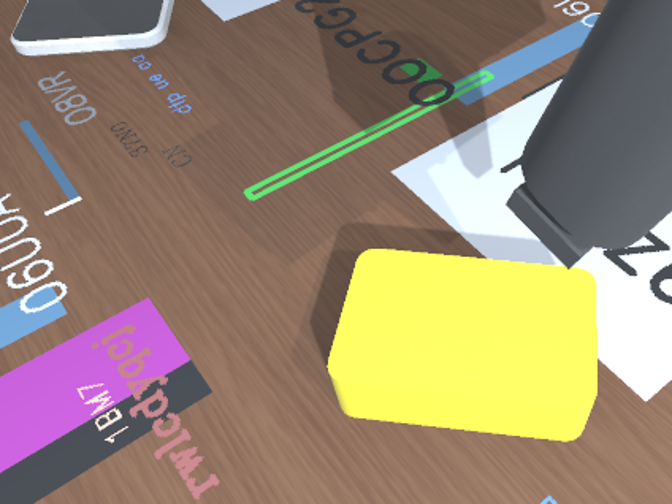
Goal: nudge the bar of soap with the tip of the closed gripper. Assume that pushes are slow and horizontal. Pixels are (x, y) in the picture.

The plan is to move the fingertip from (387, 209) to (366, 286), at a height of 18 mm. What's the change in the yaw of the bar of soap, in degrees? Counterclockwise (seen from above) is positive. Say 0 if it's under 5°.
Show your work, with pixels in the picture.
In the picture, it goes mostly down.
The center of mass is at (468, 341). Projected to the push's height, it's at (468, 331).
The push's line passes left of the center of mass.
Pushing down, left of the center of mass, turns it counterclockwise.
Answer: 17
